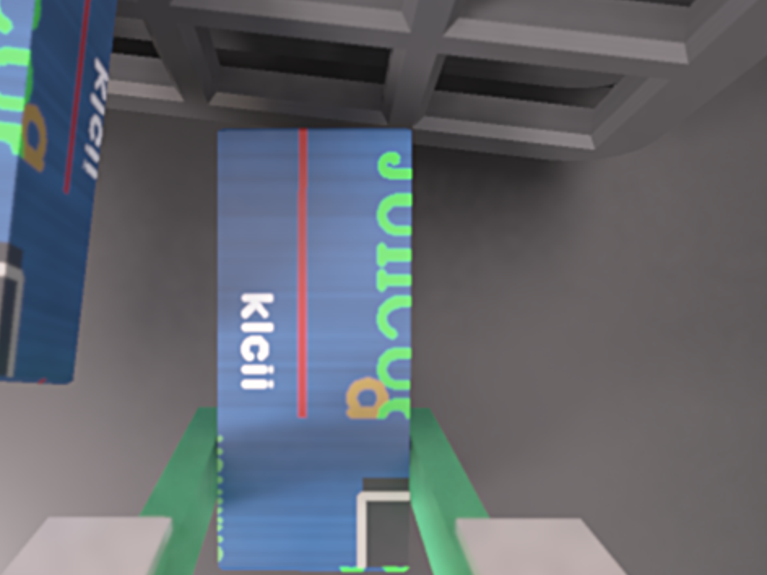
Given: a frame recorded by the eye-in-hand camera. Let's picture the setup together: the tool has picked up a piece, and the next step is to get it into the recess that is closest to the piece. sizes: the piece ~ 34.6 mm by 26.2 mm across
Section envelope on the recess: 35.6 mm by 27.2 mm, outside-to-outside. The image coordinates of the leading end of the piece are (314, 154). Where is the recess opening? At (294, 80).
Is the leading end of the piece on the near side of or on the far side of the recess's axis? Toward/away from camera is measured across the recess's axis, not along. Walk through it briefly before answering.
Tip at (314, 154), recess at (294, 80)
Gap along the axis ≈ 12.6 mm
Pushed straight in, it lands at (322, 90)
Its miss has a component of 5.3 px to the far side
Scale that way ≈ 2.38 px/mm
Offset = 5.3 / 2.38 = 2.2 mm
Final answer: far side
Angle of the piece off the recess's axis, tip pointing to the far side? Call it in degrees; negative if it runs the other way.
1
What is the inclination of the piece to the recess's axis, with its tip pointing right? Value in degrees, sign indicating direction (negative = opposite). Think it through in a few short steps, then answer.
Tip at (314, 154)
50 mm back along its center line: (313, 405)
If it were straight, that would be at (283, 403)
The difference has a component of 30.2 px right
At about 4.97 px/mm, that's 30.2 / 4.97 = 6.1 mm
Its back end leans asin(6.1 / 50) = 7° that way, so its tip points left
Final answer: -7
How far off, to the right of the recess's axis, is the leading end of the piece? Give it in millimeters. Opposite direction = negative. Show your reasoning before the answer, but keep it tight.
Tip at (314, 154), recess at (294, 80)
Gap along the axis ≈ 12.6 mm
Pushed straight in, it lands at (322, 90)
Its miss has a component of 28.2 px right
Scale that way ≈ 5.1 px/mm
Offset = 28.2 / 5.1 = 5.5 mm
Final answer: 5.5
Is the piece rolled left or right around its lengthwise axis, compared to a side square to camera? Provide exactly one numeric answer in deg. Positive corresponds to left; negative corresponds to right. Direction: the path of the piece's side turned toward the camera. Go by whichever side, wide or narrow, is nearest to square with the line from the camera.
0
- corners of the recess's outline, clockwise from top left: (190, 31), (393, 54), (379, 120), (215, 101)
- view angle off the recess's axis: 65 degrees
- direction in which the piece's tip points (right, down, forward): [0.00, -1.00, -0.02]
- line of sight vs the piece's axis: 69 degrees
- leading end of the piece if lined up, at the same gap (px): (286, 145)
